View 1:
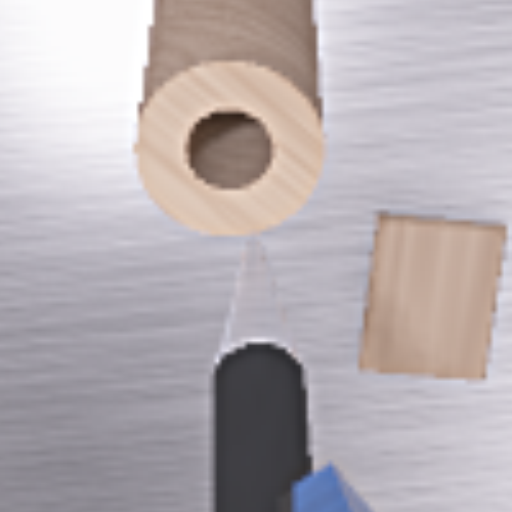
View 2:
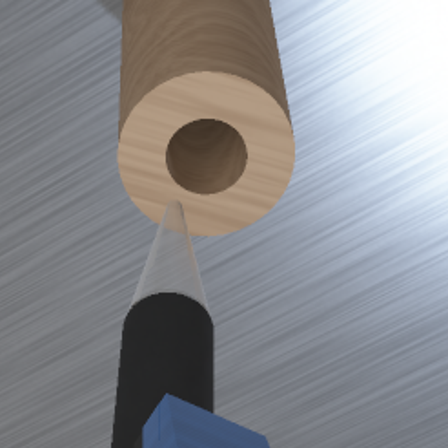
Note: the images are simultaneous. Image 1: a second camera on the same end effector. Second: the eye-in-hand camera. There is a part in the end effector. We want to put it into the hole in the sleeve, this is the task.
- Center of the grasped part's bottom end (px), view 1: [254, 245]
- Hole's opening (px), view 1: [229, 149]
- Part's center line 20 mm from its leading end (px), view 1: [257, 342]
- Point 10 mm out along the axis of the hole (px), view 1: [228, 186]
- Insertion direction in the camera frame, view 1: [0.00, -0.34, 0.94]
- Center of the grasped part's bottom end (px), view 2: [174, 206]
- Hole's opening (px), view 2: [206, 157]
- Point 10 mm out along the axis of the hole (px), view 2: [209, 196]
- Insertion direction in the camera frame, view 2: [-0.01, -0.64, 0.77]
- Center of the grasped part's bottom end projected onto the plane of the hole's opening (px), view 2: [172, 139]
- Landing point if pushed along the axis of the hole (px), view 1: [254, 180]
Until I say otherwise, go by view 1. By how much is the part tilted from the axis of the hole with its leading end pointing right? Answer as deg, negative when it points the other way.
-1
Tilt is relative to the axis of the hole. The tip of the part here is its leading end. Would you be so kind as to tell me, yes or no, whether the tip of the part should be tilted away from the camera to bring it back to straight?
Yes
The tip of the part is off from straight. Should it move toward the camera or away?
away
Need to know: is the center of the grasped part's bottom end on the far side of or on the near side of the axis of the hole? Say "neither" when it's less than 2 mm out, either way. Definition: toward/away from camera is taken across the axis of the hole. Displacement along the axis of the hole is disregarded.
Far side
